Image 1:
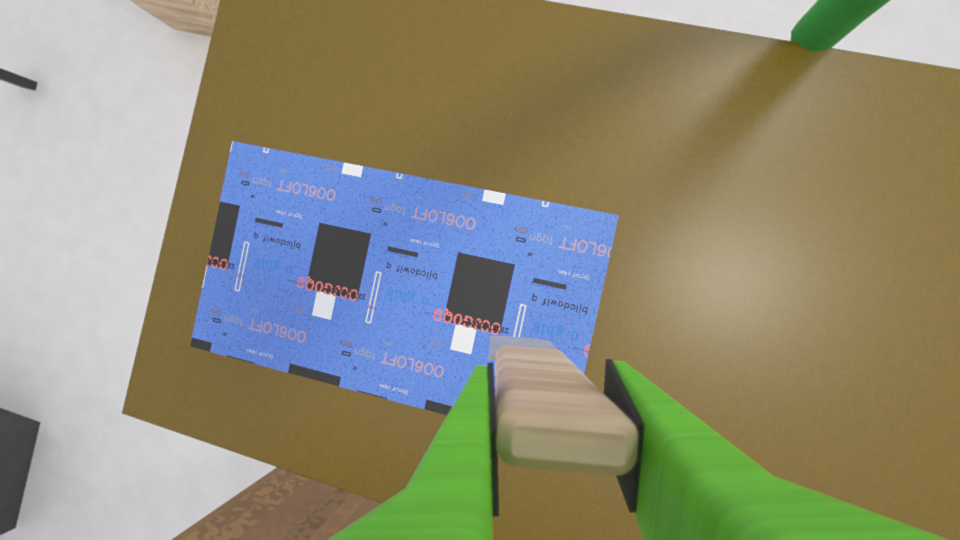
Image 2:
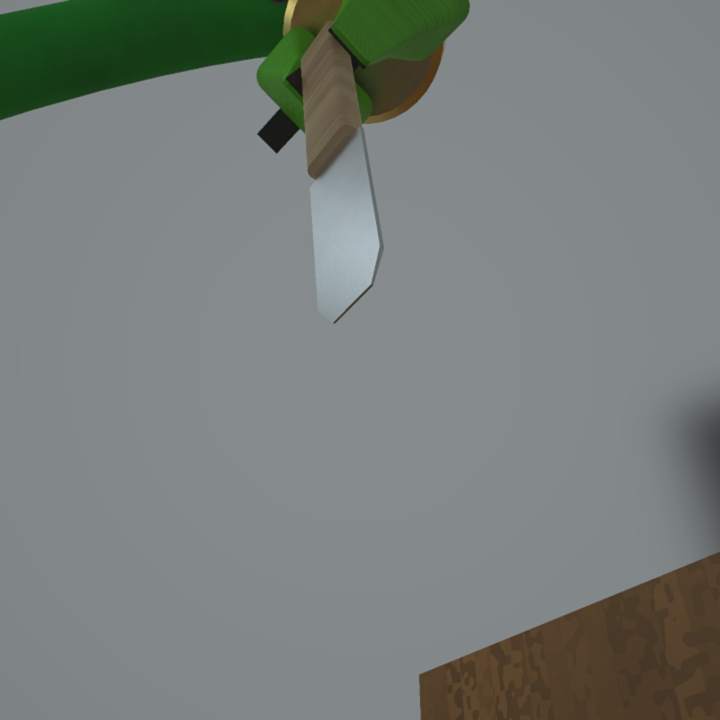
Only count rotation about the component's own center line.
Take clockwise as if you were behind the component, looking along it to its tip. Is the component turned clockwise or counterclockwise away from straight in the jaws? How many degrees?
clockwise, 6°
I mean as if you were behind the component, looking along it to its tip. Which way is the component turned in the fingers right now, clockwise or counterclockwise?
clockwise
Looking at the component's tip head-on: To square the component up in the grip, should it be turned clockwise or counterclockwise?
clockwise
